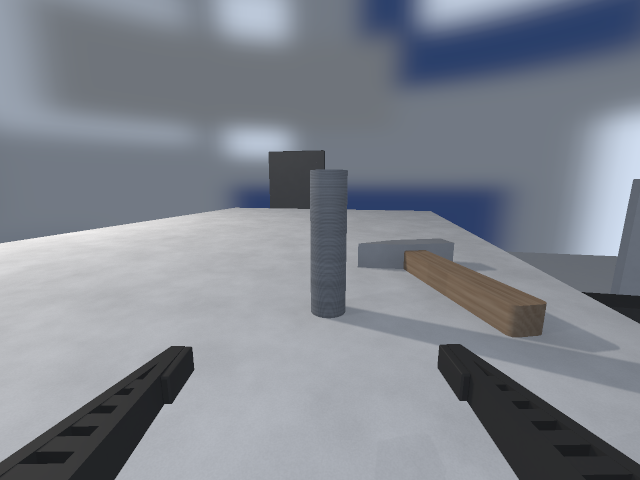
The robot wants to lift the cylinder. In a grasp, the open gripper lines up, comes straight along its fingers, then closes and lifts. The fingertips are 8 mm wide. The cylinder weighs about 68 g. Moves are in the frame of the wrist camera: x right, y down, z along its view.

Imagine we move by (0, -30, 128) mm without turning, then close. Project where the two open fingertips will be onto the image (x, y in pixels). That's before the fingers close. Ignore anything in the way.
(268, 250) and (369, 250)

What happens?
A finger catches its edge, and pushes it aside.
